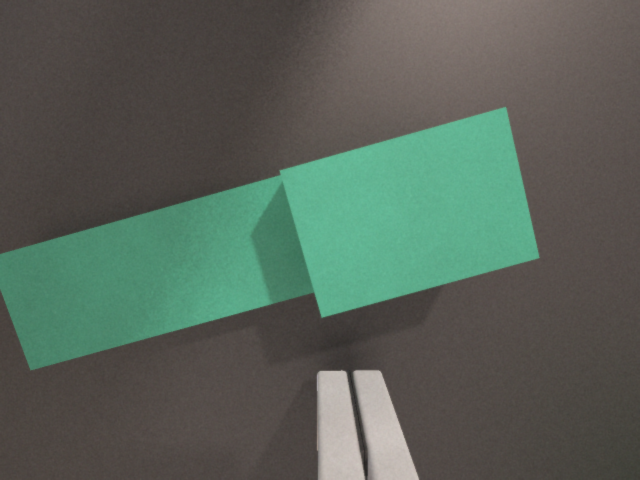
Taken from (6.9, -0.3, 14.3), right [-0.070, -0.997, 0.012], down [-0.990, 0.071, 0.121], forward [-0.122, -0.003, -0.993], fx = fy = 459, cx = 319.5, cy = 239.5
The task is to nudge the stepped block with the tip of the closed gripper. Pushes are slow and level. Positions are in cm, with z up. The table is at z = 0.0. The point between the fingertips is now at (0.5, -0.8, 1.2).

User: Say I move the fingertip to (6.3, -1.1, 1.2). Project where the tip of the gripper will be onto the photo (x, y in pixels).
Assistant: (344, 205)

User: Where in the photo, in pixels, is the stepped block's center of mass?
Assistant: (294, 235)

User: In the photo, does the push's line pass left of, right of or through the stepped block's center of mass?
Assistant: Right of it

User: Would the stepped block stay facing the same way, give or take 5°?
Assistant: No

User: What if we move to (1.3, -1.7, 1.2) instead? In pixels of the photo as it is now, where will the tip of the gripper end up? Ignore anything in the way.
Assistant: (377, 372)

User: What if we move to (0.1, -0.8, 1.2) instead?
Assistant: (350, 410)

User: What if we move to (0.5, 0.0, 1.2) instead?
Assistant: (322, 398)

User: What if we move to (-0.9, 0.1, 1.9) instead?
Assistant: (320, 457)

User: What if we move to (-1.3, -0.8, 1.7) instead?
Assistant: (354, 466)
